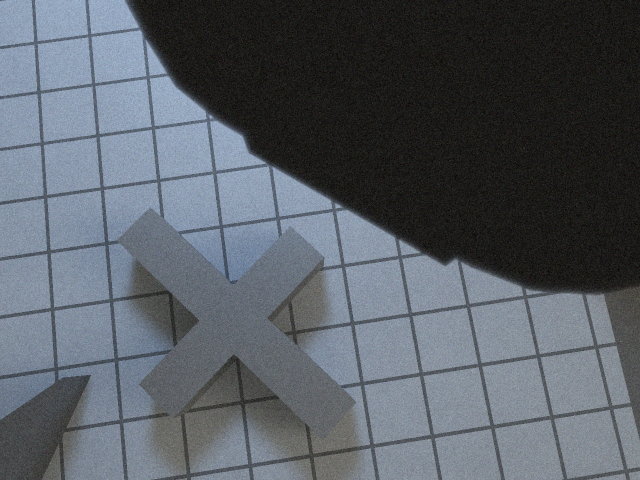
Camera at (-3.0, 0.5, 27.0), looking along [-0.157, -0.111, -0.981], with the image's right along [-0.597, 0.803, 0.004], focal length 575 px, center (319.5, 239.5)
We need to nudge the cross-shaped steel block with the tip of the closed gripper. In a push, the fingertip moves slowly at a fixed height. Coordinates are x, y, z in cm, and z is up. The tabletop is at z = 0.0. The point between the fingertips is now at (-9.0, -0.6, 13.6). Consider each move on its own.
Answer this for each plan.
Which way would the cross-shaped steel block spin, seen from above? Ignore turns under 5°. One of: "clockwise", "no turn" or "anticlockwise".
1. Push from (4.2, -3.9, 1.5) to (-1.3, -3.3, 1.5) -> no turn
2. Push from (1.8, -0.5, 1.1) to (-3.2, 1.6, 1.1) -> anticlockwise
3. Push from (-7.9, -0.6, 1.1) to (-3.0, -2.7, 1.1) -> anticlockwise
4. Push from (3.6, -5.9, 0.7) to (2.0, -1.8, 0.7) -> anticlockwise
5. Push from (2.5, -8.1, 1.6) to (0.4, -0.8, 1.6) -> anticlockwise
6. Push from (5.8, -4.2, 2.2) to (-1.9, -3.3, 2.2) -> no turn
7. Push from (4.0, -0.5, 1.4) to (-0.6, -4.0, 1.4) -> clockwise
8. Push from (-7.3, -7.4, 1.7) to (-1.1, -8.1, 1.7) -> anticlockwise
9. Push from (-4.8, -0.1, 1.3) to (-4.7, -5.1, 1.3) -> anticlockwise
